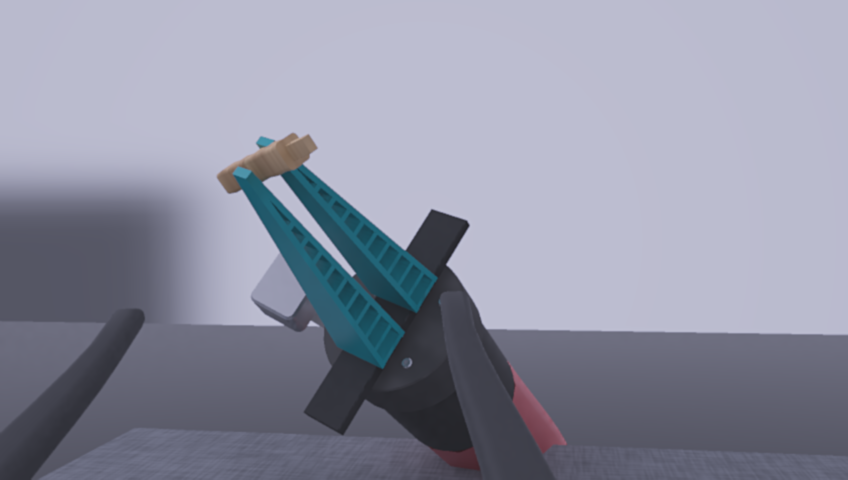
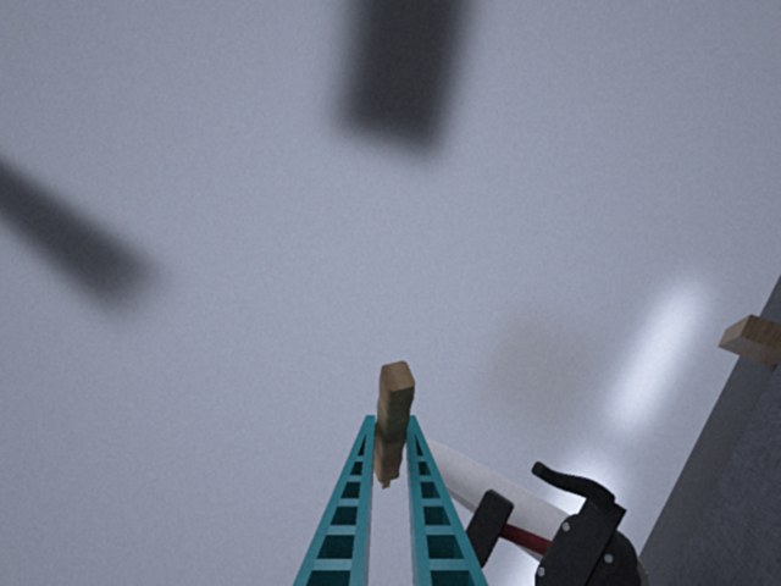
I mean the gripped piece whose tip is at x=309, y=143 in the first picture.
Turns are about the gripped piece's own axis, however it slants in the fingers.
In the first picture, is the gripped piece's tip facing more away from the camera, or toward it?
toward
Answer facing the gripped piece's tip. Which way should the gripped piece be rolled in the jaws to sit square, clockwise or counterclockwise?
counterclockwise
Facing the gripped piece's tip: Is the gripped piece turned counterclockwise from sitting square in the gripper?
no
